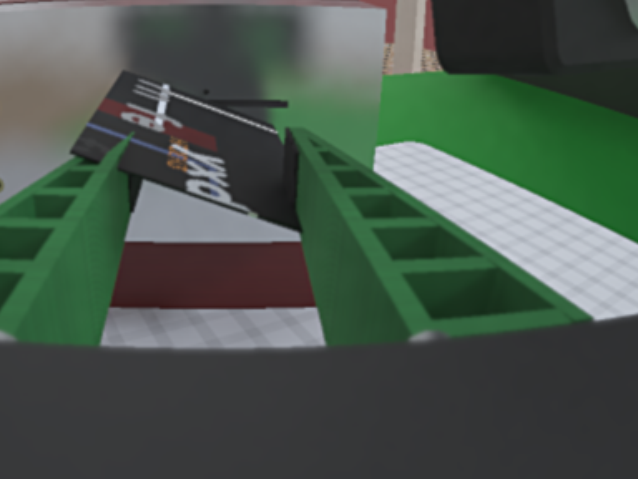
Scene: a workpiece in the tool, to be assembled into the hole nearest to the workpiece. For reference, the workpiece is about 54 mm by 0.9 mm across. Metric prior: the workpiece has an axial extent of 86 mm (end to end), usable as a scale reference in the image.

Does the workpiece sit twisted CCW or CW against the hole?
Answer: It sits twisted 21.2° CW.
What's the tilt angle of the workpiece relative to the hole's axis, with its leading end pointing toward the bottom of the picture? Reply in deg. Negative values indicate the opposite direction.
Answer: 1.1
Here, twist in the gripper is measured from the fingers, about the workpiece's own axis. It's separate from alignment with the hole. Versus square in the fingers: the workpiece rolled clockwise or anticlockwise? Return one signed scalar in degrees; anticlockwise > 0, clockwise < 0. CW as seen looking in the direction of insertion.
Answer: -21.2
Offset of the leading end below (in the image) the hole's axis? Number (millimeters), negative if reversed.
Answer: -2
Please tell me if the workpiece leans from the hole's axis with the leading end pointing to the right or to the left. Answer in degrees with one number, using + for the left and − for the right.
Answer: 2.1
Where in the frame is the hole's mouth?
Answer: [206, 103]
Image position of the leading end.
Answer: [198, 98]
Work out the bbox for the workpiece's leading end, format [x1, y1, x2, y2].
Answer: [126, 70, 269, 125]
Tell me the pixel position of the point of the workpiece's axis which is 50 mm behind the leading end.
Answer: [201, 142]
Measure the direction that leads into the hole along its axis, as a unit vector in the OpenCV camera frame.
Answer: [0.00, -0.36, 0.93]
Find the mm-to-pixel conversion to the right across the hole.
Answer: 3.0
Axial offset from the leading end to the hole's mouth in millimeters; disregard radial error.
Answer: Unclear when looking along the axis: about 0 to 9 mm. A side view would settle it.
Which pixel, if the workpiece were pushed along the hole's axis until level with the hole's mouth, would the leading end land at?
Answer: [198, 96]
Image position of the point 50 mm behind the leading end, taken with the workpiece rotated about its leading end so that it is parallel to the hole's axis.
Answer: [194, 146]
